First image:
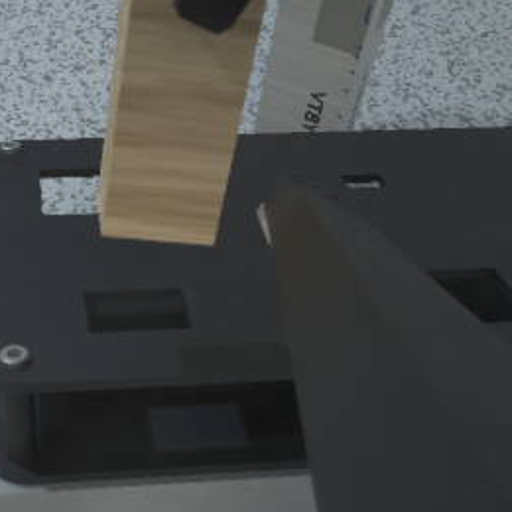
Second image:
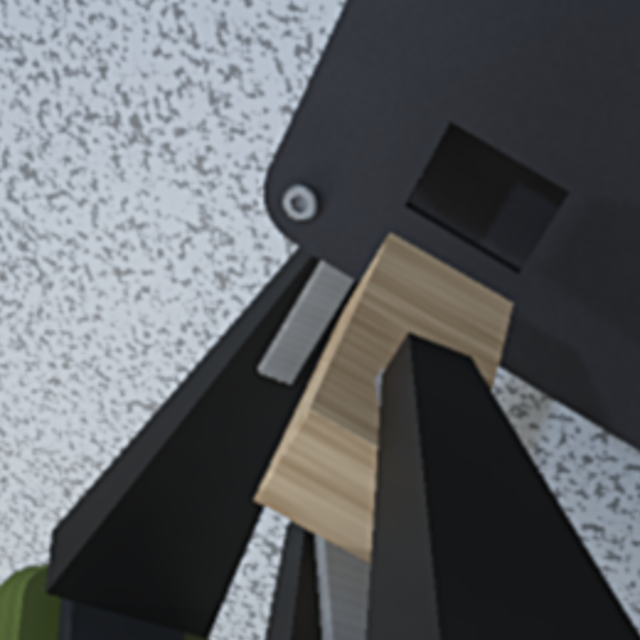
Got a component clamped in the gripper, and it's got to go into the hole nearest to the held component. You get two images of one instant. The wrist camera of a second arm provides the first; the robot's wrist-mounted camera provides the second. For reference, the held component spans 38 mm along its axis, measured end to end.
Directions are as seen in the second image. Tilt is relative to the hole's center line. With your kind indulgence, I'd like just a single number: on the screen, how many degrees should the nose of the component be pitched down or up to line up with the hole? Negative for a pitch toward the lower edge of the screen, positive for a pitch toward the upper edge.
-3.1°
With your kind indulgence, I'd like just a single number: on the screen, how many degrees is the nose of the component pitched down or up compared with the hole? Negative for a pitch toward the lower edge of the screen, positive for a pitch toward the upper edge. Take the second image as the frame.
+3.1°
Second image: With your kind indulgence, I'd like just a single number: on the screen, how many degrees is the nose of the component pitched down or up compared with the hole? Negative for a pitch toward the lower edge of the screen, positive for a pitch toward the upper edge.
+3.1°
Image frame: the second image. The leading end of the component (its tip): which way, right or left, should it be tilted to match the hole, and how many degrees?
Right, 5.8°
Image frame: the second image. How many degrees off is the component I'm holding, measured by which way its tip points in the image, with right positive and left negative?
-5.8°
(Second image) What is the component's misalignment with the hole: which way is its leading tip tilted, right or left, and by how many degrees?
Left, 5.8 degrees
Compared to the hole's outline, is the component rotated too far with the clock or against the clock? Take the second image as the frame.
with
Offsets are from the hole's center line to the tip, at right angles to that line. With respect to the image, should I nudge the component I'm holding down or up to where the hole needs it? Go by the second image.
up
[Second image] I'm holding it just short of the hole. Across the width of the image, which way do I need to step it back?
To the right.
